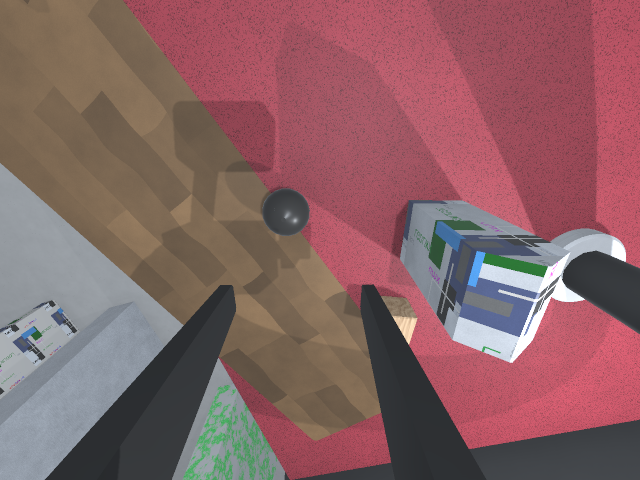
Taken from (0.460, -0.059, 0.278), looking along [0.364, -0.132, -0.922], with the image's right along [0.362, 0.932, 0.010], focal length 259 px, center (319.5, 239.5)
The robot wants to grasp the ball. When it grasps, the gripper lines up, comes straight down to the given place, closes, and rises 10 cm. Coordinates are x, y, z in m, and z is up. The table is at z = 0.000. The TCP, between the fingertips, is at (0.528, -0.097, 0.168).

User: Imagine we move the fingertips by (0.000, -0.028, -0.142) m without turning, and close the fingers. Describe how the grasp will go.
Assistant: It's held firmly, and lifts cleanly.

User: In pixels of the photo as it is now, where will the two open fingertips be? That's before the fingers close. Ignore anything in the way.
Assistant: (251, 224) and (313, 224)

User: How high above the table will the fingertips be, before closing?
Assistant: 0.026 m
